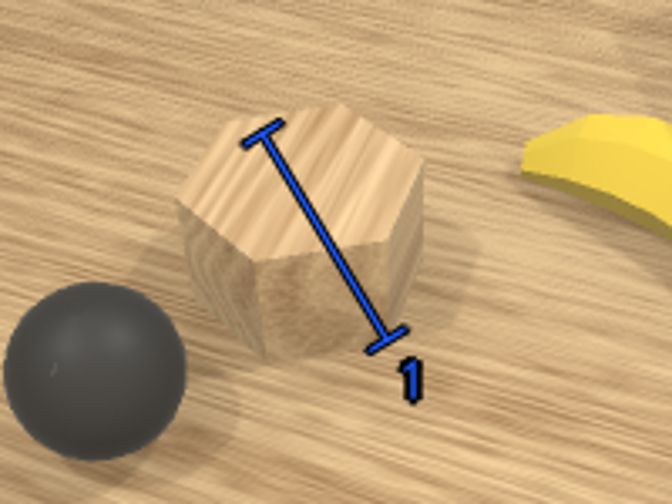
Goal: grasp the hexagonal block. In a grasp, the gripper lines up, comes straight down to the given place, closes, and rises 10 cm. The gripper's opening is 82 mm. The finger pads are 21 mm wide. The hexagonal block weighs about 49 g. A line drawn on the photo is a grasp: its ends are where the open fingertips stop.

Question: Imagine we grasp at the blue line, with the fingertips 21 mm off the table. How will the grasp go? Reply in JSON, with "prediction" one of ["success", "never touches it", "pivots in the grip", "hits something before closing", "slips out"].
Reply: {"prediction": "success"}
